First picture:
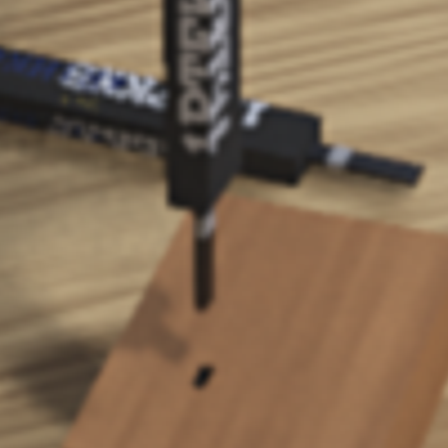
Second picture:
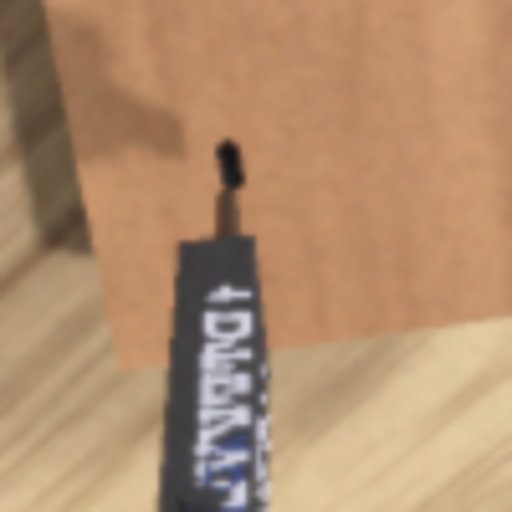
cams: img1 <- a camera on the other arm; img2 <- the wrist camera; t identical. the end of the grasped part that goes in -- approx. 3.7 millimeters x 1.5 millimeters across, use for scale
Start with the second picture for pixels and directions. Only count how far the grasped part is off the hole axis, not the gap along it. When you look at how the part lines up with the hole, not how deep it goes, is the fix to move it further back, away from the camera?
Yes

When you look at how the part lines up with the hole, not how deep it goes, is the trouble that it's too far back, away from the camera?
No

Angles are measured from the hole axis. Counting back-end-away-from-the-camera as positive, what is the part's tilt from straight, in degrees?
-4 degrees

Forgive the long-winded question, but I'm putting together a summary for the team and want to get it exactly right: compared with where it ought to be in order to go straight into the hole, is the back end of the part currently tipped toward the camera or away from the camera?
Toward
